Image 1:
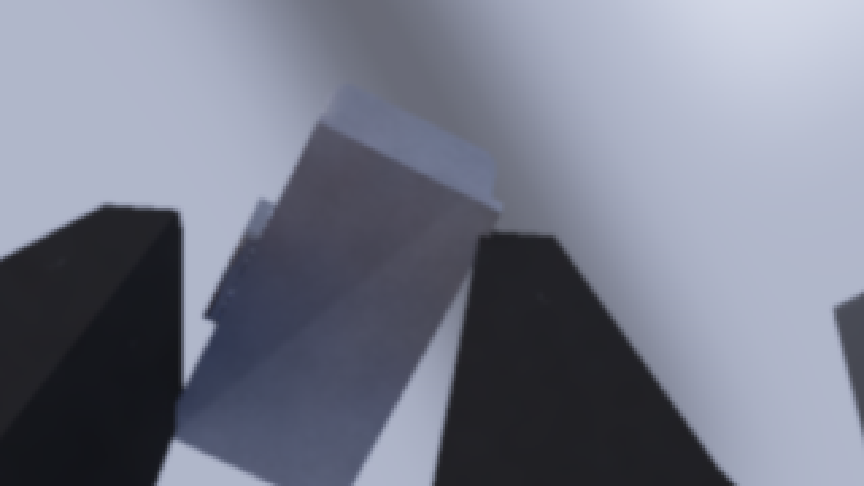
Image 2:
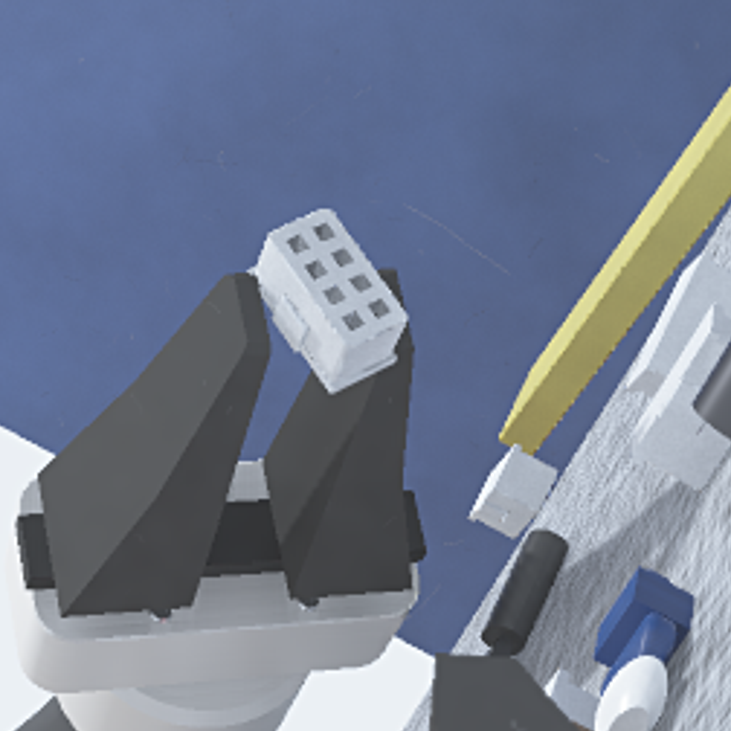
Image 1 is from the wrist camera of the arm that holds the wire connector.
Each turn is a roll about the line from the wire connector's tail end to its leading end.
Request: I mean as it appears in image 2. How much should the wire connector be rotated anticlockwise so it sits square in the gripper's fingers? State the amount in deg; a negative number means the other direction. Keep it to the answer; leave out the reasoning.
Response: -24
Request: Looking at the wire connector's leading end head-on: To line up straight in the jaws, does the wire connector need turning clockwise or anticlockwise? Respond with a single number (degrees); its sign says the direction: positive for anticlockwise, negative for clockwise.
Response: -24
